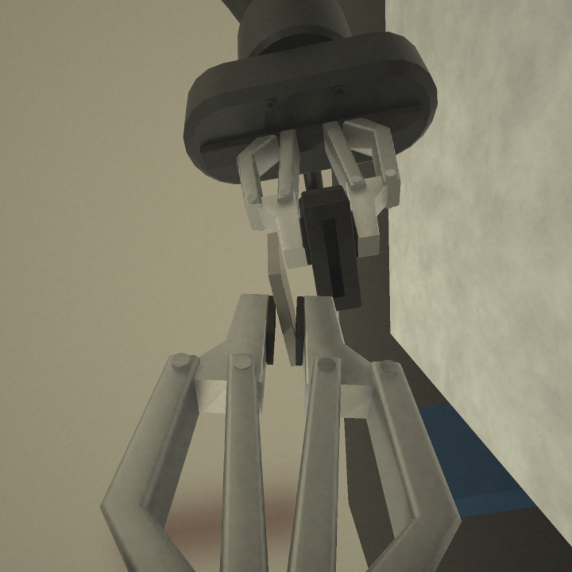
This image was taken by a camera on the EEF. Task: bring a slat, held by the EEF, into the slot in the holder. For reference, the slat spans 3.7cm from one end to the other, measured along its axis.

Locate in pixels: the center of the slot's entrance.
[334, 260]
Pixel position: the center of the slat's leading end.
[281, 272]
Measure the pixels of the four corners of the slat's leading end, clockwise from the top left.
[267, 233], [277, 231], [294, 308], [285, 310]
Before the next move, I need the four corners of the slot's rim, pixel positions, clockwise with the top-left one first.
[322, 220], [334, 218], [345, 296], [333, 298]
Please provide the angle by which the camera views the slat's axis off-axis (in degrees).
24
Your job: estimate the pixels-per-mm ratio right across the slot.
2.5
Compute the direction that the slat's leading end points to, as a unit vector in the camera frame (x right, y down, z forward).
[-0.04, -0.42, 0.91]
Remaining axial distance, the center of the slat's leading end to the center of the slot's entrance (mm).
9.2 mm
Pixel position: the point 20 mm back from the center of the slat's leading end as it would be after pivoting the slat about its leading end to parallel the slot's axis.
[280, 297]
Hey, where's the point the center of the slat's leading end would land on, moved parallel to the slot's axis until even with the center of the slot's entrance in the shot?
[281, 262]
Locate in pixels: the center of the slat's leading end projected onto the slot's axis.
[336, 269]
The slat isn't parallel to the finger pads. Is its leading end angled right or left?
Left
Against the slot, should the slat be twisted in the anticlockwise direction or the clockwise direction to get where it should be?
clockwise
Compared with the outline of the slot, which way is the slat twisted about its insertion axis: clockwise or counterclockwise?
It's twisted counterclockwise.
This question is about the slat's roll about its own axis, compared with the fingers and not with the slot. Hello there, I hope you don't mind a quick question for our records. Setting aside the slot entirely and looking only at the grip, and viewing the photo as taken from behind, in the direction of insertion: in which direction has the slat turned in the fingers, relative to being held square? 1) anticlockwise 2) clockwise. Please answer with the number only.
1
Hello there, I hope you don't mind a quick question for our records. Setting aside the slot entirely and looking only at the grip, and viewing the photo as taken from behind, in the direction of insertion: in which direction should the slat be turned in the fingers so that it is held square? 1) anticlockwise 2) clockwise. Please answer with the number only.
2
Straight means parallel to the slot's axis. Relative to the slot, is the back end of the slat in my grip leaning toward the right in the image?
Yes
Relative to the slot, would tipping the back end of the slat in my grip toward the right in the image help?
No
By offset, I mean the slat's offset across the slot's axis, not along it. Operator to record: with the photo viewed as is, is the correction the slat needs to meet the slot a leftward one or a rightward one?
Rightward
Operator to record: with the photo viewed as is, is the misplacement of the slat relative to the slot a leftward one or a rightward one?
Leftward
